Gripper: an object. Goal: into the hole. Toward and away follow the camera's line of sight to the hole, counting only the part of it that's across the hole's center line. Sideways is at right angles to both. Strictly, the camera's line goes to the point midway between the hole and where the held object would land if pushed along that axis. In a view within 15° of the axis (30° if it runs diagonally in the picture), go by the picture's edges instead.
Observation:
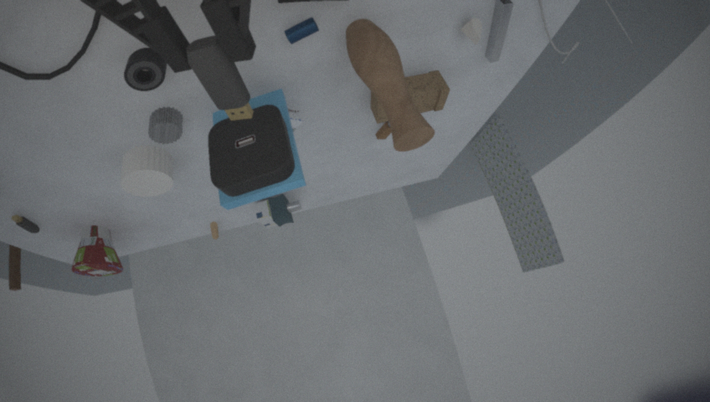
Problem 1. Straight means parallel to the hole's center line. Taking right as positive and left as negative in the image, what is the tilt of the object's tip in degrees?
-1.8°

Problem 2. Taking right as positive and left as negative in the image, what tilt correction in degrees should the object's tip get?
1.8°

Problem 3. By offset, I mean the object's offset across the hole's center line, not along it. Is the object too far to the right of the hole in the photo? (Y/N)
Y

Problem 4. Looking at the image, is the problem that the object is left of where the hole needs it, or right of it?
It's right of it.

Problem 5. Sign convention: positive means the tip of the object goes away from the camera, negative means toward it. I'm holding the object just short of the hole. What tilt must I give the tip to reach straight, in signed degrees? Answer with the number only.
1.8

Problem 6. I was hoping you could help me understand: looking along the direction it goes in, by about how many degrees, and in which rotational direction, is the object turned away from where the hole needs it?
16.0° clockwise

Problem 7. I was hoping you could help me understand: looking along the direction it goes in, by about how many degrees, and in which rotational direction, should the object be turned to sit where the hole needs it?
16.0° counterclockwise

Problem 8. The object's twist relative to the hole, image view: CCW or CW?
CW

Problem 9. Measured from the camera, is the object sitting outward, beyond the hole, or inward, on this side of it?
Inward
